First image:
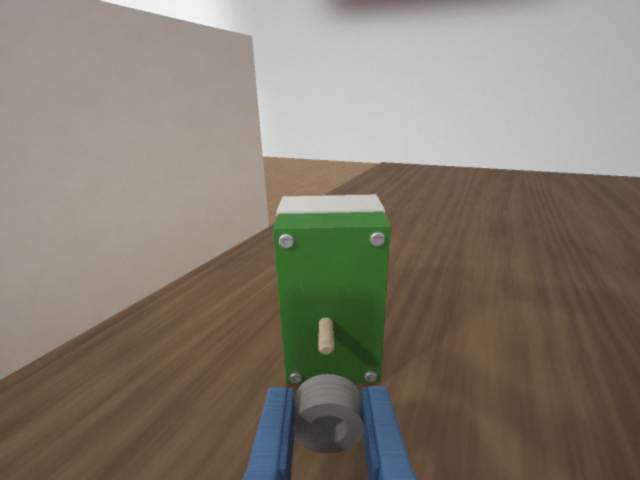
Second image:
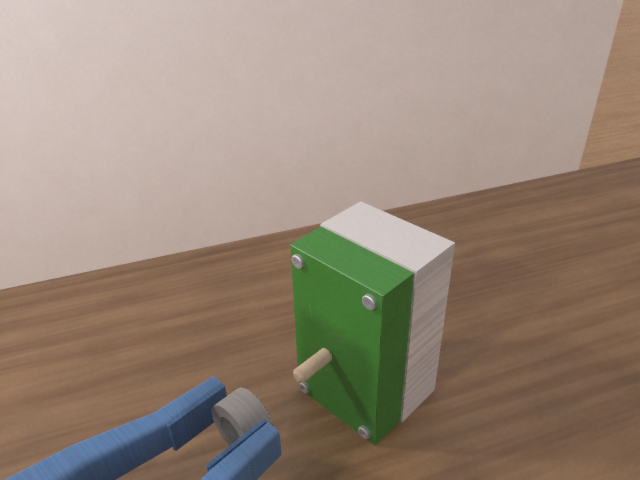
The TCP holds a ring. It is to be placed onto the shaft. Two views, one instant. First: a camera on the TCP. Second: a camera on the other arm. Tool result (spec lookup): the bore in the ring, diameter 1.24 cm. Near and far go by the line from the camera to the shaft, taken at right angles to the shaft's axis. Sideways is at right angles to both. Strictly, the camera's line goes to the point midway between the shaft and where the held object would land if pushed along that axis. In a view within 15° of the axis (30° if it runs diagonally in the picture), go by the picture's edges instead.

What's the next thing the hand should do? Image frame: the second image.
It's lined up and straight, so slide it straight on.
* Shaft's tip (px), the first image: (326, 350)
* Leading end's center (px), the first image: (327, 398)
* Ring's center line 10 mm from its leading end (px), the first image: (328, 423)
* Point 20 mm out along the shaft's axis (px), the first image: (327, 389)
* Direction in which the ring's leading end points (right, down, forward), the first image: [0.00, -0.38, 0.92]
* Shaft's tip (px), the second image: (296, 377)
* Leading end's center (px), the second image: (254, 412)
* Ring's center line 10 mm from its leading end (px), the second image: (234, 427)
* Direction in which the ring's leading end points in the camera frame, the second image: [0.69, -0.40, 0.60]
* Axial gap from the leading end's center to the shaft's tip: 23.2 mm
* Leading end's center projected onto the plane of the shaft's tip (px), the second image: (297, 379)
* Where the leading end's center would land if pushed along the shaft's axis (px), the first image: (326, 351)
